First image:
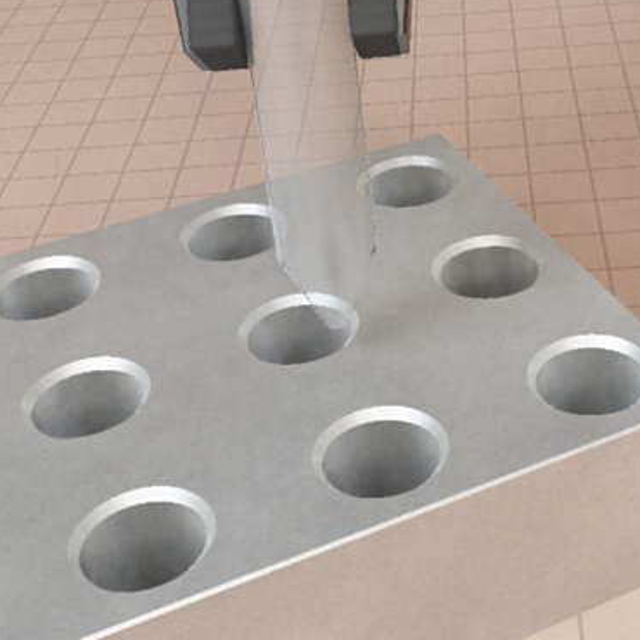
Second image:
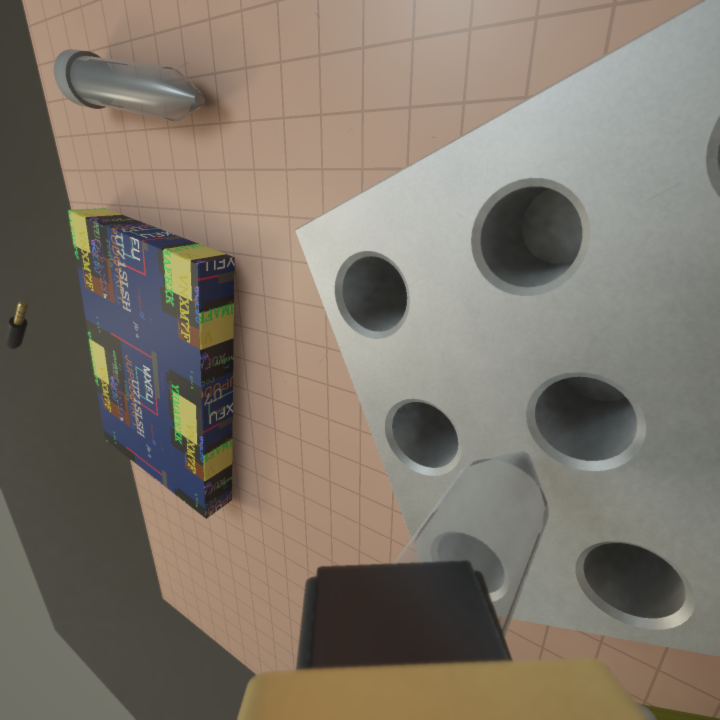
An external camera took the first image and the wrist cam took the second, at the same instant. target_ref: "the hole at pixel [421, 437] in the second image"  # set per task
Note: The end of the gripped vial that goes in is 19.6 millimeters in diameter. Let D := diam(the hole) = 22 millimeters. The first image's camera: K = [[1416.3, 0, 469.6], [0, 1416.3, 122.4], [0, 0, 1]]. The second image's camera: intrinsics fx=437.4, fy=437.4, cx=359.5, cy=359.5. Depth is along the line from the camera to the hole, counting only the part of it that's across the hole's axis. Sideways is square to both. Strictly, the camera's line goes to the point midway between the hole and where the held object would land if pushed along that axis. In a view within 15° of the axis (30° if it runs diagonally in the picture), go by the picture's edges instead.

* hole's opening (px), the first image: (380, 450)
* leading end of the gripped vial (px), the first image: (337, 321)
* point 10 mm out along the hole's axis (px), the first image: (375, 407)
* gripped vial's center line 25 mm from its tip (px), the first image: (323, 215)
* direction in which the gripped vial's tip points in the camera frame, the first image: [0.07, 0.89, 0.46]
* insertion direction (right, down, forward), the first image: [0.07, 0.89, 0.46]
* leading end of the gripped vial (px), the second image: (521, 459)
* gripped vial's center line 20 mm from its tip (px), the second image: (495, 507)
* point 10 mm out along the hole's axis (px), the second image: (405, 454)
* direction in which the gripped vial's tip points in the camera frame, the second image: [0.55, -0.32, 0.77]
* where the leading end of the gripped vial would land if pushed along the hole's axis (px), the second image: (530, 443)
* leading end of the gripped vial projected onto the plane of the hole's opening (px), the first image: (341, 354)
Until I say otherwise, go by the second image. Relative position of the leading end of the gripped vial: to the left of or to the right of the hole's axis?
right
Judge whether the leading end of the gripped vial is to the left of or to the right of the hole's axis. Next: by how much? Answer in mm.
23.7 mm right
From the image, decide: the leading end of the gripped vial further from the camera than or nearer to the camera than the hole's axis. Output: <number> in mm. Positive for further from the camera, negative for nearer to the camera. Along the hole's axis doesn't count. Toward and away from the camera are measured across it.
-20.9
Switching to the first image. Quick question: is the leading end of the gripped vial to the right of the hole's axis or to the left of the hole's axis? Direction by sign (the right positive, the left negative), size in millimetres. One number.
-5.2
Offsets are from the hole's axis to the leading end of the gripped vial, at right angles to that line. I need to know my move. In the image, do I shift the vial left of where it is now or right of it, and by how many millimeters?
Right of it, 5.2 mm
